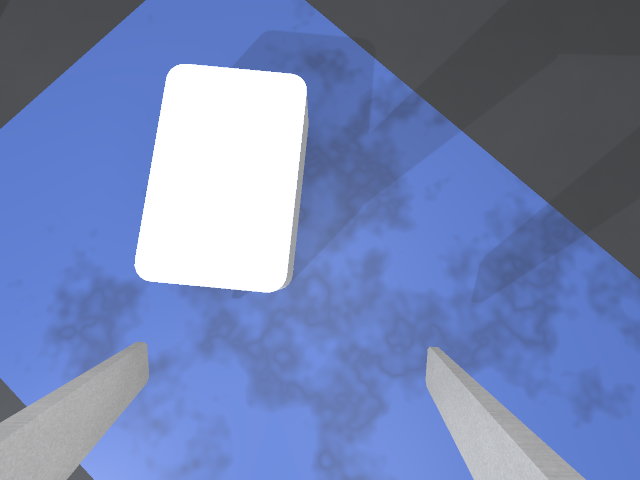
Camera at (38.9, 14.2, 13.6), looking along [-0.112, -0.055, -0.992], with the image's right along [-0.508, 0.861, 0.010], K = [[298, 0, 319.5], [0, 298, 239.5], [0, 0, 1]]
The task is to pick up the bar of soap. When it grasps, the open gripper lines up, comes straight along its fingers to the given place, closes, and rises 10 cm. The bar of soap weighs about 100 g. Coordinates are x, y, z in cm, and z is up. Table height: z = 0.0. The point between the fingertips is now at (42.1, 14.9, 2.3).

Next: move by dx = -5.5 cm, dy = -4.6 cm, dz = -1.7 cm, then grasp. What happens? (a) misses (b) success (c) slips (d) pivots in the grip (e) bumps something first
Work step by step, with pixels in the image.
Open fingertips: (152, 185) and (379, 189)
Their height above the table: 0.7 cm
Way in: clear.
The fingers overlap it by 2.2 cm from their tips.
Width at the pads: 5.6 cm
Once gripped, the pads press on it head-on.
Weight: about 100 g
Center of mass: (233, 183)
The pads can hold that.
Answer: b

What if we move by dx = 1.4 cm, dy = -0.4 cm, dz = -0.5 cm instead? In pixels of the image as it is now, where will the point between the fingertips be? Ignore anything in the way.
(260, 388)
